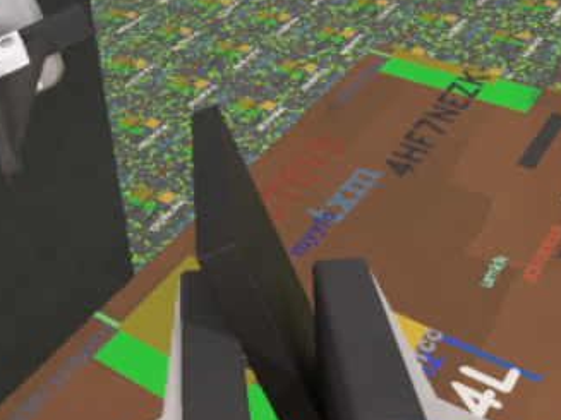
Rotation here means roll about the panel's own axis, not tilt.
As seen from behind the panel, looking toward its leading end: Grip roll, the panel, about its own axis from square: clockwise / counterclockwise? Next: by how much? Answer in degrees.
Counterclockwise, 20 degrees
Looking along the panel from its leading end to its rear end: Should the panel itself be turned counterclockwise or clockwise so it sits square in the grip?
Counterclockwise
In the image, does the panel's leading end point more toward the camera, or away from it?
Away
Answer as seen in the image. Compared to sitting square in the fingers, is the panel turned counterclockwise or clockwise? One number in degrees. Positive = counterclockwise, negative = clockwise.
20
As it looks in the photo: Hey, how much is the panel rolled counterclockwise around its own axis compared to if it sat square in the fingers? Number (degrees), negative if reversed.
20
